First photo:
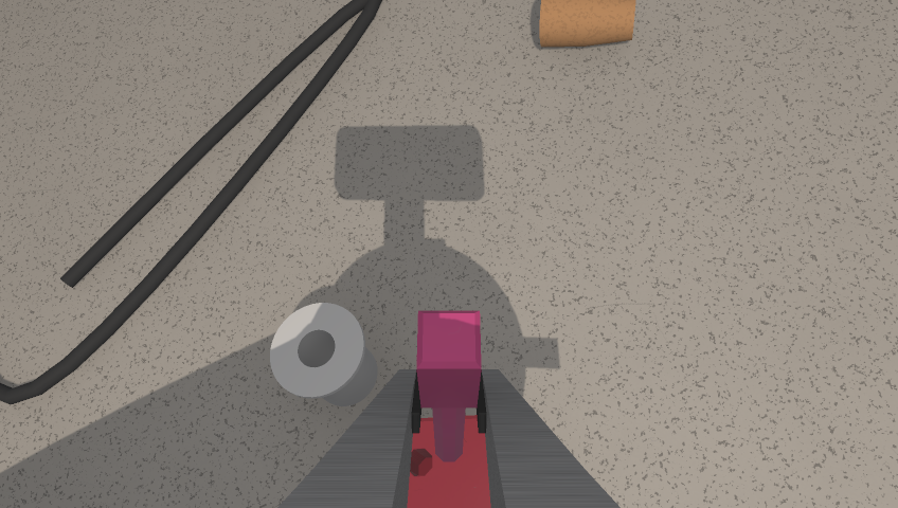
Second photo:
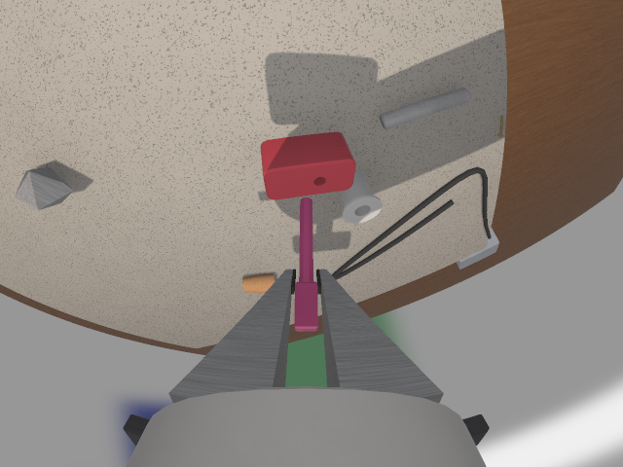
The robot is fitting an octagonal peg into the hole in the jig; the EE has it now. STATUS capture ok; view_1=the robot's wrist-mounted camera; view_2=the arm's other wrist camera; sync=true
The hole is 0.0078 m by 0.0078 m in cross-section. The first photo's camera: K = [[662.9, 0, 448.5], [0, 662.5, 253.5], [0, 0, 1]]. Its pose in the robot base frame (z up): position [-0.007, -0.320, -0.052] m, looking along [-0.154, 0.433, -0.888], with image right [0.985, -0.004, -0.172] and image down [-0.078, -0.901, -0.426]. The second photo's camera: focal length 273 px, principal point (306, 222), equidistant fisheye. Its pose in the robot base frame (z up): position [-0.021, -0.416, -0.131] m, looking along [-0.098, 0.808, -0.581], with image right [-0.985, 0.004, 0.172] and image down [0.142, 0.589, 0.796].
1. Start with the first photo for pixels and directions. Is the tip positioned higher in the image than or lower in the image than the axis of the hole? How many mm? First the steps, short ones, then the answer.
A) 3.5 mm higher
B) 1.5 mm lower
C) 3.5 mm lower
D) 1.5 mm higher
Tip at (448, 448), hole at (419, 462)
Gap along the axis ≈ 13.3 mm
Pushed straight in, it lands at (456, 456)
Its miss has a component of 5.1 px toward the top of the picture
Scale that way ≈ 3.48 px/mm
Offset = 5.1 / 3.48 = 1.5 mm
Final answer: D

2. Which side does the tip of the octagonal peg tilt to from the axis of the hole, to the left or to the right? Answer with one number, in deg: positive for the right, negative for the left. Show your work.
Tip at (448, 448)
50 mm back along its center line: (448, 388)
If it were straight, that would be at (408, 409)
The difference has a component of 39.6 px to the right
At about 4.61 px/mm, that's 39.6 / 4.61 = 8.6 mm
Its back end leans asin(8.6 / 50) = 10° that way, so its tip points to the left
Final answer: -10

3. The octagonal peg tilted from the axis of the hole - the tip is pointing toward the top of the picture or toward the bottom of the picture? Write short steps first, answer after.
Tip at (448, 448)
50 mm back along its center line: (448, 388)
If it were straight, that would be at (408, 409)
The difference has a component of 20.3 px toward the top of the picture
At about 4.68 px/mm, that's 20.3 / 4.68 = 4.3 mm
Its back end leans asin(4.3 / 50) = 5° that way, so its tip points toward the bottom of the picture
Final answer: Down
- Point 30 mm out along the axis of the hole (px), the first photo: (394, 445)
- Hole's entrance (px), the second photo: (319, 181)
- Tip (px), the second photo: (306, 200)
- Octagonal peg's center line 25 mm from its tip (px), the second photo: (306, 236)
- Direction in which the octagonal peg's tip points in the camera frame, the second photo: [0.00, -0.86, 0.52]
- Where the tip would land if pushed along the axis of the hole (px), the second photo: (302, 185)
